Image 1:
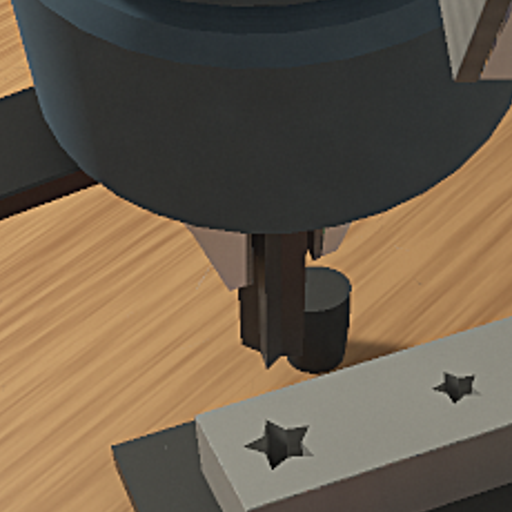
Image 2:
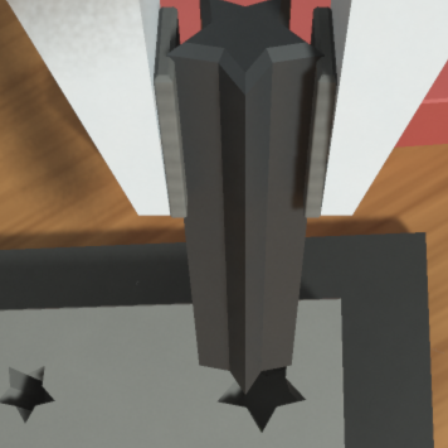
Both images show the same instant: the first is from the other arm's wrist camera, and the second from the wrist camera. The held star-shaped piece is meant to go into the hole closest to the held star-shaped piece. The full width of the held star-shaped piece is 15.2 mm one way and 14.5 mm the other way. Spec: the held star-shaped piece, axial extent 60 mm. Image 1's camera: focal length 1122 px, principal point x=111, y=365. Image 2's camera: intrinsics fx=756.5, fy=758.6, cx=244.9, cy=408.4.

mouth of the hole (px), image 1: x=280, y=443
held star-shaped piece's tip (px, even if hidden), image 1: x=273, y=343
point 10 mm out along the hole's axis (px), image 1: x=278, y=416
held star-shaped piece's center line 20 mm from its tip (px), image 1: x=273, y=301
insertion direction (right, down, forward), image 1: [0.15, 0.76, 0.64]
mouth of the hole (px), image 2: x=261, y=386
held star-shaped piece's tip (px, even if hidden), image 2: x=245, y=355
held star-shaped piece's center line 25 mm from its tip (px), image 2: x=245, y=260
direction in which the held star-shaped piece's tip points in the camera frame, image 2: [0.00, 0.46, 0.89]
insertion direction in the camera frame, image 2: [0.10, 0.12, 0.99]
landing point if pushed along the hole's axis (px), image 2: x=261, y=385
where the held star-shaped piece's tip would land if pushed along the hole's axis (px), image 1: x=281, y=443

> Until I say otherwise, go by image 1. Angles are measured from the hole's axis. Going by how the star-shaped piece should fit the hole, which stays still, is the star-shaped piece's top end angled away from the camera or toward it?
The top end is angled 21.2 degrees toward the camera.

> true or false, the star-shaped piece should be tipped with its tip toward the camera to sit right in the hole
true

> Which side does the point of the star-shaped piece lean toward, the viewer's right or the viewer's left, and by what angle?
The viewer's left, 1.8°

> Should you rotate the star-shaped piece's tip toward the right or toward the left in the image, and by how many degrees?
Toward the right, 1.8°

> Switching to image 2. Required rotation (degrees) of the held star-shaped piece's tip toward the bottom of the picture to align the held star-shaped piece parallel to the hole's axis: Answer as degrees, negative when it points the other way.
-20.5

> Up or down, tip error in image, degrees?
Down 20.5°
